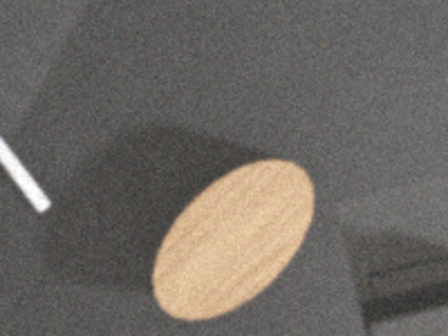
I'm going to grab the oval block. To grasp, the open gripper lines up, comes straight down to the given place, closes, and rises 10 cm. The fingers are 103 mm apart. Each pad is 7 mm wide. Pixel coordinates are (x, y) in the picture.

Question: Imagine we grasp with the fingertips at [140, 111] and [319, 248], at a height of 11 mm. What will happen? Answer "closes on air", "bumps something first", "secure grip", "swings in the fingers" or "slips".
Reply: secure grip
